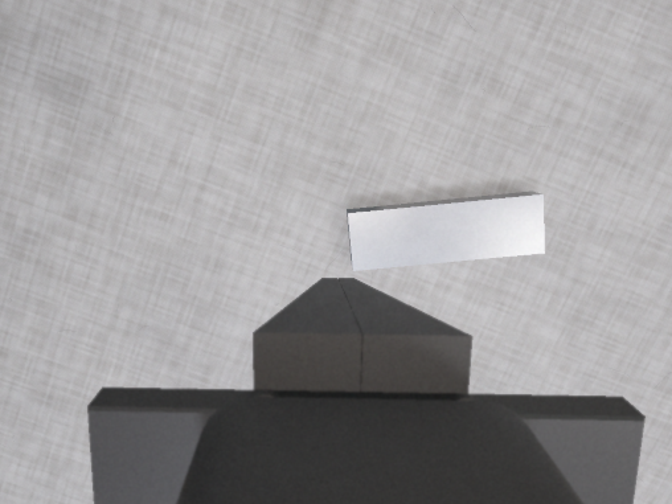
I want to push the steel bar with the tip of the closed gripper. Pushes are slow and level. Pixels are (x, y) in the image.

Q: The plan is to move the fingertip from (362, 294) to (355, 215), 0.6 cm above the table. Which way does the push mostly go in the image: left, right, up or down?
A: up

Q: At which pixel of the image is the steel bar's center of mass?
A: (443, 230)

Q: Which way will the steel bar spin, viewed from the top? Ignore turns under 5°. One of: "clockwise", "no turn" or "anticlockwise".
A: clockwise
